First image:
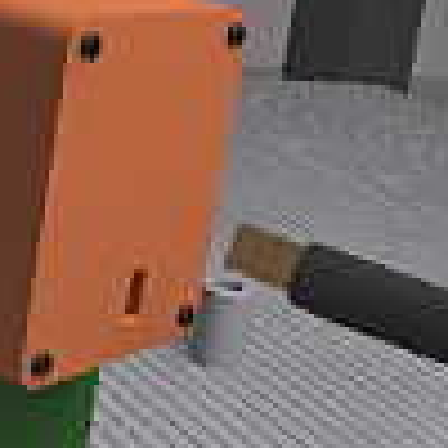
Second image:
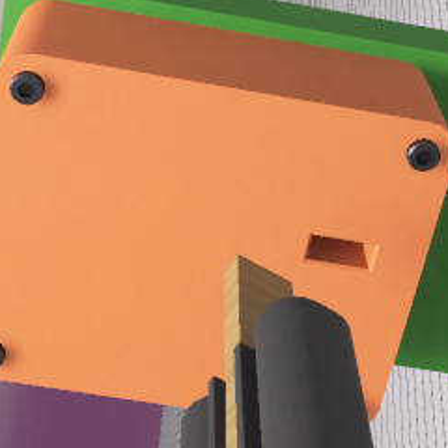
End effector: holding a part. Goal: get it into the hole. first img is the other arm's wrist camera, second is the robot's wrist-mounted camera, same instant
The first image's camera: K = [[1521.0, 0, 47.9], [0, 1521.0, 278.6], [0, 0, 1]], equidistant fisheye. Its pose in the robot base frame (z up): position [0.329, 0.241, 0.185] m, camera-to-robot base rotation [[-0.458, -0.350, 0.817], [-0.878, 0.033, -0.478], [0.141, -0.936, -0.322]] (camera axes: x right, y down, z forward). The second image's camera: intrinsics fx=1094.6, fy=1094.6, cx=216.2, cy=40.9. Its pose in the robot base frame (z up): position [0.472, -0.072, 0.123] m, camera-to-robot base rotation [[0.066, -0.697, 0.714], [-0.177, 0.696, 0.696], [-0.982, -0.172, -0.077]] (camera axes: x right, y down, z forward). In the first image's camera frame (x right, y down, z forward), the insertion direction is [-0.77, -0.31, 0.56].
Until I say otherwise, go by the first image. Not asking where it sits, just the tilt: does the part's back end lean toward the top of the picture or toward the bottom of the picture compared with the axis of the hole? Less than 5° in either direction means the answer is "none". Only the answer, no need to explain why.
none
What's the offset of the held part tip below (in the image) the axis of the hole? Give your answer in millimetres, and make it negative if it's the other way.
-16.6
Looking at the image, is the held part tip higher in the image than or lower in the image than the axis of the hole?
higher
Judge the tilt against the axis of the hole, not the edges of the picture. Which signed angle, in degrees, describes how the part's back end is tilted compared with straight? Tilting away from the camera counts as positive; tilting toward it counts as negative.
-3°
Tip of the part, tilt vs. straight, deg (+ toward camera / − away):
-3°
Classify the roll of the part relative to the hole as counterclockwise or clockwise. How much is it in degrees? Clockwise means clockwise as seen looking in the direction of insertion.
clockwise, 21°
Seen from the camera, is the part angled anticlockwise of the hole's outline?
No
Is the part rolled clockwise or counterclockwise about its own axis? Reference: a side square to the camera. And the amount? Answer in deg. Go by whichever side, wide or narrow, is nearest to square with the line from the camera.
Can't tell exactly from this view: probably between 37° clockwise and 8° counterclockwise. A closer look or another angle would help.
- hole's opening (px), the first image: (136, 295)
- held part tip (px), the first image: (234, 245)
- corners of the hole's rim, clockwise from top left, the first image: (133, 273), (147, 269), (138, 317), (125, 321)
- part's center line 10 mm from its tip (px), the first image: (274, 261)
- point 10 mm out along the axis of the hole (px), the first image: (175, 311)
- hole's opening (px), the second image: (341, 253)
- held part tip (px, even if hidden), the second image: (258, 273)
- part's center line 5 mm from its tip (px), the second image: (259, 294)
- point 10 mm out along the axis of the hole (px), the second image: (348, 288)
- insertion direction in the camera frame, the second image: [-0.01, -0.37, 0.93]
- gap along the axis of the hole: 17.9 mm
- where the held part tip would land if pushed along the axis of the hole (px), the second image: (253, 211)
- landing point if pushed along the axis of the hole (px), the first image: (162, 220)
